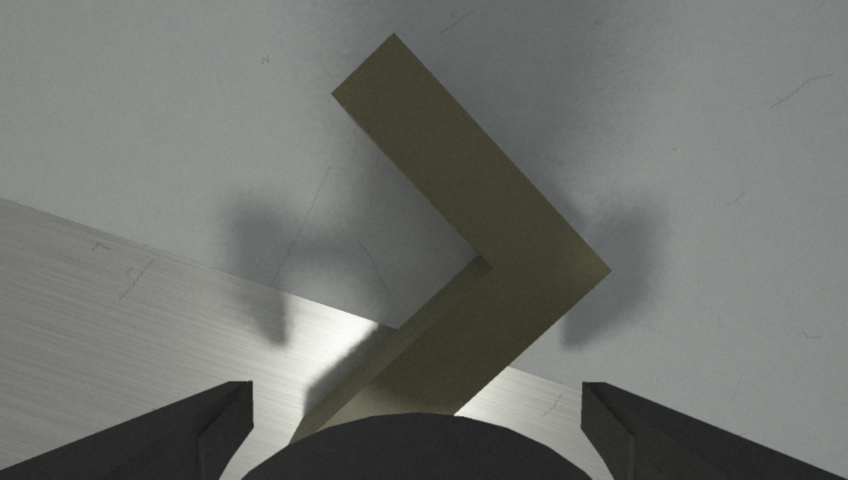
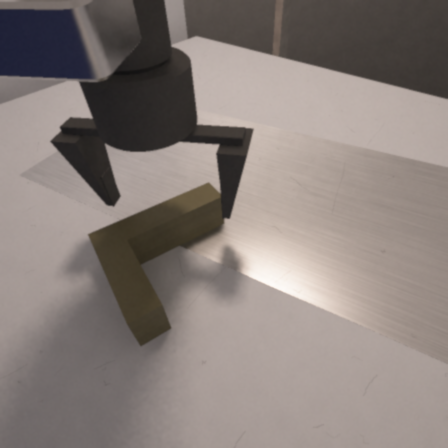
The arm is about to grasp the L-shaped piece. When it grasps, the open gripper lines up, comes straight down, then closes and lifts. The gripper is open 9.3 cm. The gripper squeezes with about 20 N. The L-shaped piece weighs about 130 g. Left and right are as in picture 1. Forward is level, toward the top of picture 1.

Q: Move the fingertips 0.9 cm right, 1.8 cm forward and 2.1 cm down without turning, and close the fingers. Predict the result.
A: It's held firmly, and lifts cleanly.

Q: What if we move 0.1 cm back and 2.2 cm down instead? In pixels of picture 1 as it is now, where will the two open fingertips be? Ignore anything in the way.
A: (276, 378) and (558, 379)
